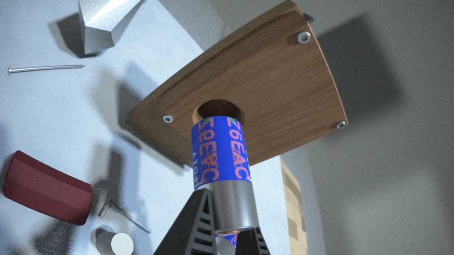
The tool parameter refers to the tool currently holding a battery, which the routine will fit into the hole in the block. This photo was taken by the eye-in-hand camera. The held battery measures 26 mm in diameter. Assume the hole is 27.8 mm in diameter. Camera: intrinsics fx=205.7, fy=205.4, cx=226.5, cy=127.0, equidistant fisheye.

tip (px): (216, 130)
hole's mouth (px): (218, 119)
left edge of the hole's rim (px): (195, 118)
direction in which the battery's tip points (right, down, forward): [-0.12, -0.83, 0.54]
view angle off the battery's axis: 58°
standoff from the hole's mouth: 17.1 mm
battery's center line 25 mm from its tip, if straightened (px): (214, 172)
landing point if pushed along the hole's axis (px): (217, 108)
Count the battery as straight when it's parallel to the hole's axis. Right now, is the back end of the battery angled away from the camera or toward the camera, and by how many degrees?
Away from the camera, 10 degrees
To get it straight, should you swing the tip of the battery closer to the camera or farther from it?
farther
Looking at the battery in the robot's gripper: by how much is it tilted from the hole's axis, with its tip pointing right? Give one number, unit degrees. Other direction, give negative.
-8
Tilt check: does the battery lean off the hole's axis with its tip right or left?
left
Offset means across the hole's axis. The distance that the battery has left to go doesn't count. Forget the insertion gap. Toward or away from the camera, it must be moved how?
Away from the camera
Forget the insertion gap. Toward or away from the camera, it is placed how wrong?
Too much toward the camera
